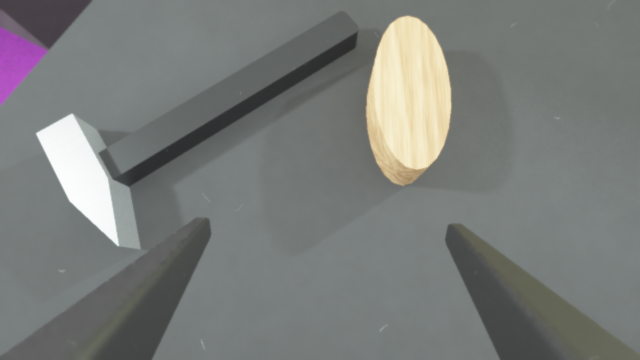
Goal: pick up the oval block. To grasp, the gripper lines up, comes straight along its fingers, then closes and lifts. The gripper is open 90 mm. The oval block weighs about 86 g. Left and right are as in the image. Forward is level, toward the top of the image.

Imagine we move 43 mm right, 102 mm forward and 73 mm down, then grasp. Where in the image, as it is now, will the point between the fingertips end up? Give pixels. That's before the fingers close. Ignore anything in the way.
[387, 94]

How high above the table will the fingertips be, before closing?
19 mm

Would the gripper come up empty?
No

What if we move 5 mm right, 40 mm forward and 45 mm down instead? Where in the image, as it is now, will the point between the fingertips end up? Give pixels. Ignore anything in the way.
[335, 167]

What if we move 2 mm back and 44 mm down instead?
[326, 246]

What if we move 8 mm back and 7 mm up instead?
[328, 248]

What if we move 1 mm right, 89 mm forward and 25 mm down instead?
[328, 67]
